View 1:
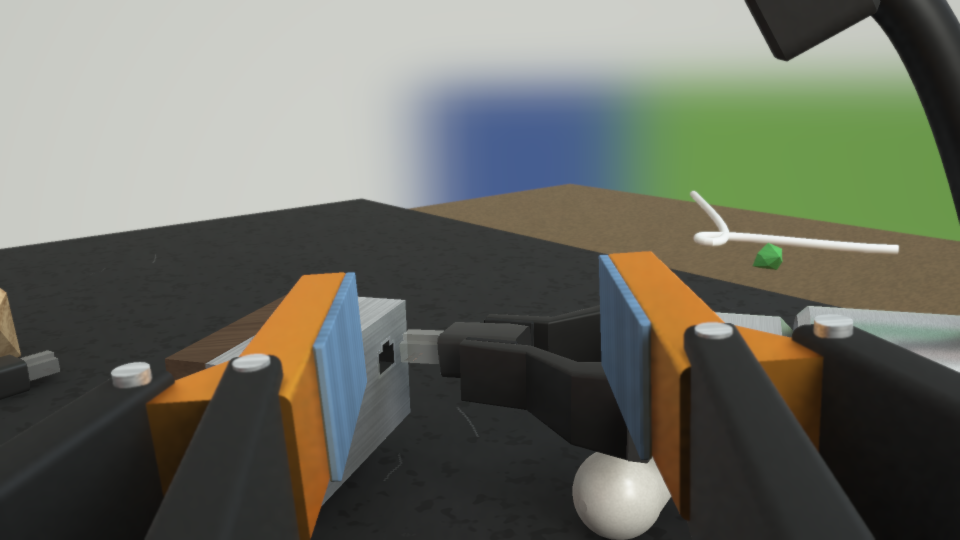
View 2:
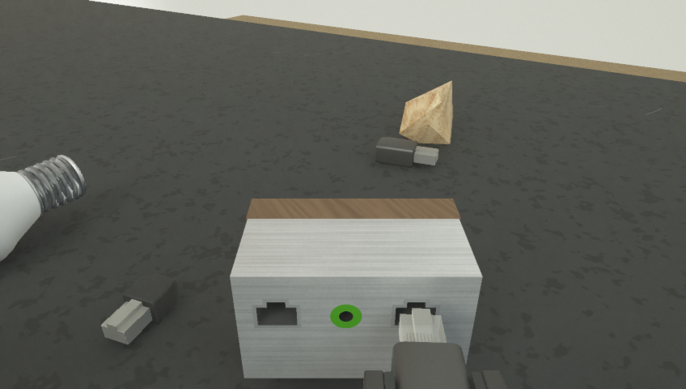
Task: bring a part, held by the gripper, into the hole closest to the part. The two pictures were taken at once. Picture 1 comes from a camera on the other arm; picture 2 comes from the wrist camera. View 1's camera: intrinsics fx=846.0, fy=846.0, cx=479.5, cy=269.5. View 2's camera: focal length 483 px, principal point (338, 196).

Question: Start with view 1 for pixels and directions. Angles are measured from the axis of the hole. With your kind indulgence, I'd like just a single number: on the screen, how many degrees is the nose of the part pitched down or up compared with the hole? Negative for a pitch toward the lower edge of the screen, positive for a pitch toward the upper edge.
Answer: -2°

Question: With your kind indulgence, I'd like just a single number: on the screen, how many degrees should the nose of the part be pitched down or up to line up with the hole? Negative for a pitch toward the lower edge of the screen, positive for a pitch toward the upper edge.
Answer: +2°

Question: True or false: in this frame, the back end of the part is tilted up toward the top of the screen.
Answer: True

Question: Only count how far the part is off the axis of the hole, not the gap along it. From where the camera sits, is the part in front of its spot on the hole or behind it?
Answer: in front

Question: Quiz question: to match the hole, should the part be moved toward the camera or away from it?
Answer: Away from it

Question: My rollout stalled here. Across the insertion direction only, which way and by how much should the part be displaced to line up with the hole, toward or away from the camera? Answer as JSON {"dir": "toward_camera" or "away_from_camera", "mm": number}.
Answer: {"dir": "away_from_camera", "mm": 2}

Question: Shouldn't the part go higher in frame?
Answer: No

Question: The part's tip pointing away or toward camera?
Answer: away
